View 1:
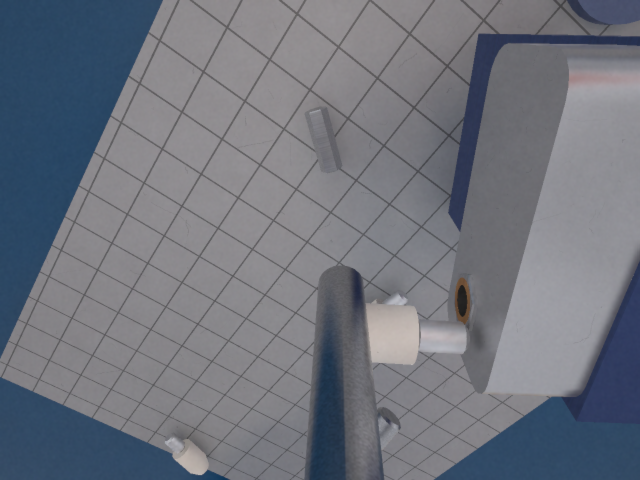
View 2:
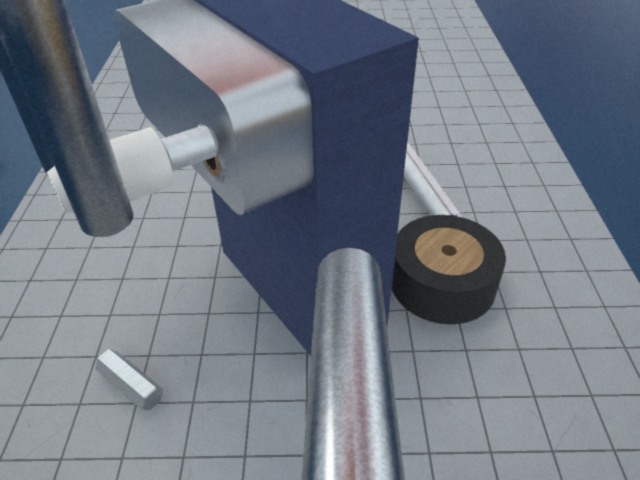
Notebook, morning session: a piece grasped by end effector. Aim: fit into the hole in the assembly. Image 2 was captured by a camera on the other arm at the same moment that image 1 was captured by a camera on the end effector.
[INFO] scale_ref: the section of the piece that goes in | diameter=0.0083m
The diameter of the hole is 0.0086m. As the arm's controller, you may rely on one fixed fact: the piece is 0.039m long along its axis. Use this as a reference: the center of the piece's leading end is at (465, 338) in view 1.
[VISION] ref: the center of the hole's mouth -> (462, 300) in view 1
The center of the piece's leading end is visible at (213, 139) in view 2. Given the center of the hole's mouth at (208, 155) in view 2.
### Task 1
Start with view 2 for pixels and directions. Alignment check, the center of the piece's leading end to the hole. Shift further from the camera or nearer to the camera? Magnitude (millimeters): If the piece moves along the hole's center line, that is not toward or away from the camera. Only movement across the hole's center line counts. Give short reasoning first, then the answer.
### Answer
View 2: tip at (213, 139), hole at (208, 155)
View 1: tip at (465, 338), hole at (462, 300)
Let g be the gap along the axis, d the offset away from view 2's camera, and s the offset downward in view 2
s ≈ -3.3 mm
In view 2 it looks -2.7 mm out along the axis: 0.95 g + 0.3 d = -2.7
In view 1 it looks 9.6 mm across the axis (down is positive): -1.0 d - 0.01 s = 9.6
Solving: g = 0.2 mm, d = -9.6 mm
=> further, 9.6 mm

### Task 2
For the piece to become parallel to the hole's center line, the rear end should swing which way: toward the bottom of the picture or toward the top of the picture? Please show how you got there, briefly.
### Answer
Tip at (213, 139)
30 mm back along its center line: (95, 179)
If it were straight, that would be at (97, 182)
The difference has a component of 3.5 px toward the top of the picture
At about 4.43 px/mm, that's 3.5 / 4.43 = 0.8 mm
Its rear end leans asin(0.8 / 30) = 2° that way, so its tip points toward the bottom of the picture
=> down

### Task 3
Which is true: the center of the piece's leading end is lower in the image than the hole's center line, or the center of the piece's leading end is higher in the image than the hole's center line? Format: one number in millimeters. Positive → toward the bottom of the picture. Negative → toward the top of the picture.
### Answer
-3.3

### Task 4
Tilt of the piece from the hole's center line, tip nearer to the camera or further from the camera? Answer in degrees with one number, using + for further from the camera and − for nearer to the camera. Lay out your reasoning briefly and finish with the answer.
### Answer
Tip at (213, 139)
30 mm back along its center line: (95, 179)
If it were straight, that would be at (97, 182)
The difference has a component of 0.5 px further from the camera
At about 0.54 px/mm, that's 0.5 / 0.54 = 0.9 mm
Its rear end leans asin(0.9 / 30) = 2° that way, so its tip points nearer to the camera
=> -2
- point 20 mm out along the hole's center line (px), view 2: (138, 181)
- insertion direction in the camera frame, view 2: [0.81, -0.41, 0.41]
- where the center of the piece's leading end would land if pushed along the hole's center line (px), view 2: (214, 139)
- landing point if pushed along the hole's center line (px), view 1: (466, 338)
